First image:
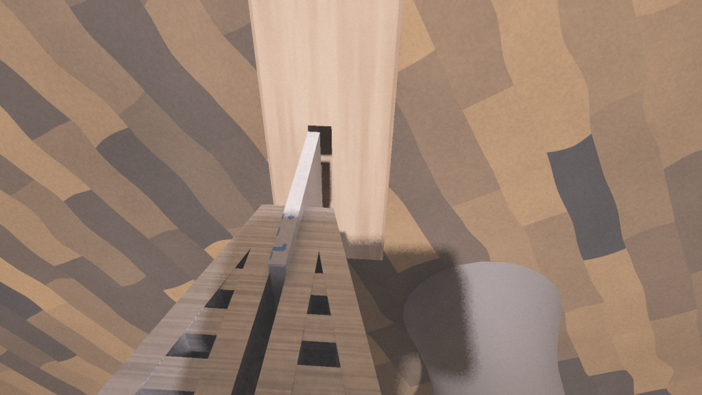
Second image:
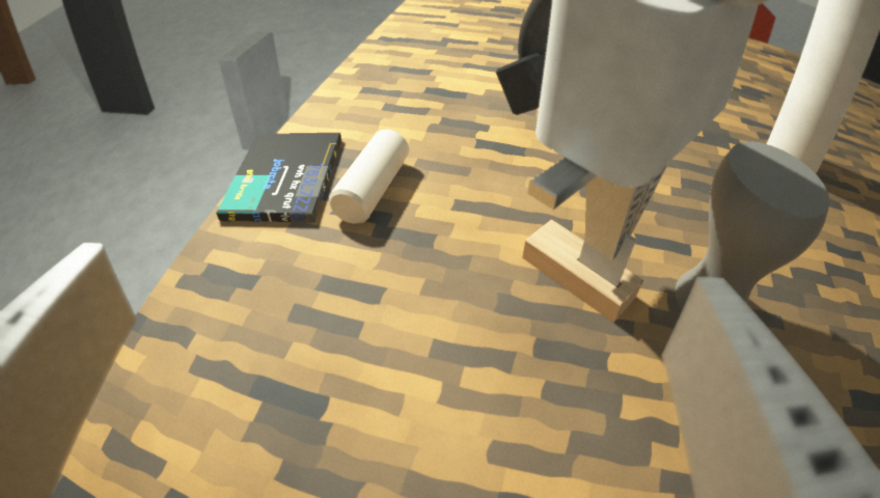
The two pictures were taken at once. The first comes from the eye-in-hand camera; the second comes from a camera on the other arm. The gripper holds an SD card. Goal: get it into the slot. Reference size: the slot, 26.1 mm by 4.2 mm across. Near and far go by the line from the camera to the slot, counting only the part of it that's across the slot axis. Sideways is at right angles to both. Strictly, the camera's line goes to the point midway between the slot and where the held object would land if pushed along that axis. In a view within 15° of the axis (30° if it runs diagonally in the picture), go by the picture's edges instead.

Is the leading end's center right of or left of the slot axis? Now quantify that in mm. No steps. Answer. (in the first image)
Left, 1 mm
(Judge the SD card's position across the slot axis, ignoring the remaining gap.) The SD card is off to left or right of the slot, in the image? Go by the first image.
Left
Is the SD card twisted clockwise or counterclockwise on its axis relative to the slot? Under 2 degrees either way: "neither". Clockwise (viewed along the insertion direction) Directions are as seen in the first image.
neither
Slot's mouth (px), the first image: (321, 186)
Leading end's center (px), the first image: (316, 186)
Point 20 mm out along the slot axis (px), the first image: (306, 261)
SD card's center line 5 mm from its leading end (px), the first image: (312, 202)
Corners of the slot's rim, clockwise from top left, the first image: (307, 125), (331, 126), (333, 236), (313, 235)
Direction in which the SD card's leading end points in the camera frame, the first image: [0.06, -0.61, 0.79]
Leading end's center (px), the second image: (598, 272)
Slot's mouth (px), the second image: (599, 271)
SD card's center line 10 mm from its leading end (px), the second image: (603, 258)
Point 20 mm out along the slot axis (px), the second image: (608, 243)
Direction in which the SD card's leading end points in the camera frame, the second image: [0.00, 0.69, 0.73]
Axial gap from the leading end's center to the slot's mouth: 0 mm
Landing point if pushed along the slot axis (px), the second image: (598, 272)
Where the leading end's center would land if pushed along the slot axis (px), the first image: (316, 185)
